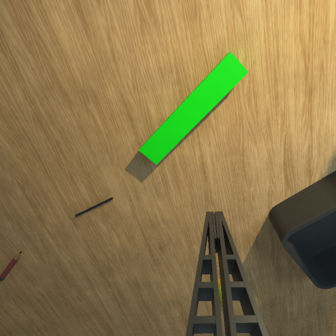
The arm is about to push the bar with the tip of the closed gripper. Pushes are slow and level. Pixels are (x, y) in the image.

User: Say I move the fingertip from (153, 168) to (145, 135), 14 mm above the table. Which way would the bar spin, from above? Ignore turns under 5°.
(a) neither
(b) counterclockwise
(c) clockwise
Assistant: c
